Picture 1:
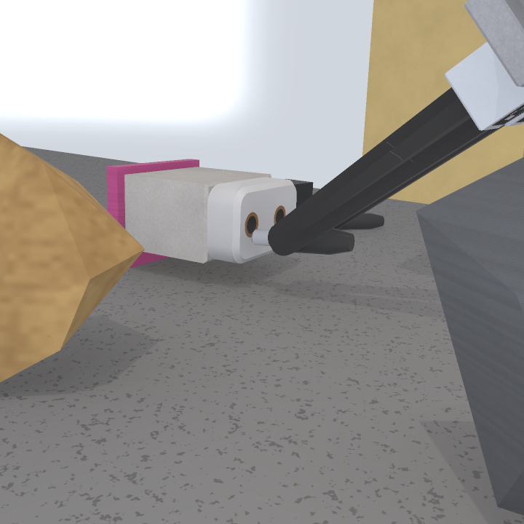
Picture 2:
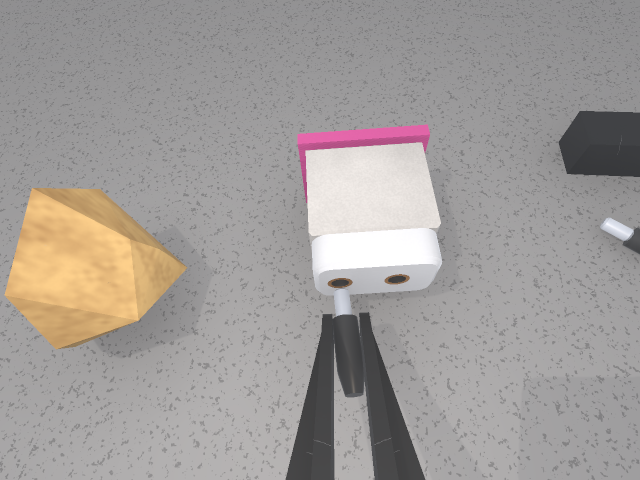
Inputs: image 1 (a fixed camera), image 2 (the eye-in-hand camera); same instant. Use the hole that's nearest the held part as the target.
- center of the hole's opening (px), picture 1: (251, 224)
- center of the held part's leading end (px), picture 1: (254, 237)
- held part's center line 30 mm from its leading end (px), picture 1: (335, 241)
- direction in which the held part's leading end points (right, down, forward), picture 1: [-0.88, -0.07, 0.48]
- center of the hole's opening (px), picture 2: (340, 283)
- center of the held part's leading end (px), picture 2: (340, 290)
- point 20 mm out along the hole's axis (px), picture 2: (344, 340)
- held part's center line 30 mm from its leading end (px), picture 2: (351, 376)
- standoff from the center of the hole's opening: 1.1 mm
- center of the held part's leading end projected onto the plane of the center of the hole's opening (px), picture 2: (340, 287)
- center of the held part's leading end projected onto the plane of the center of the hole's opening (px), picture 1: (251, 236)

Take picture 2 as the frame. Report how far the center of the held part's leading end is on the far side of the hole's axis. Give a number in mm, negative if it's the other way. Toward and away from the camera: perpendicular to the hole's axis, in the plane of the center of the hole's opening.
+4.2

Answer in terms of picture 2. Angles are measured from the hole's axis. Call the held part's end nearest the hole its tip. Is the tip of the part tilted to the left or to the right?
The tip is tilted to the left.

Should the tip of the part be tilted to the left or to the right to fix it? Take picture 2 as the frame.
The tip should be tilted to the right.

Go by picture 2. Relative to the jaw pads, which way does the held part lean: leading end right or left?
left

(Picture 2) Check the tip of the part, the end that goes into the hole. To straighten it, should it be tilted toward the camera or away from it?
Toward the camera
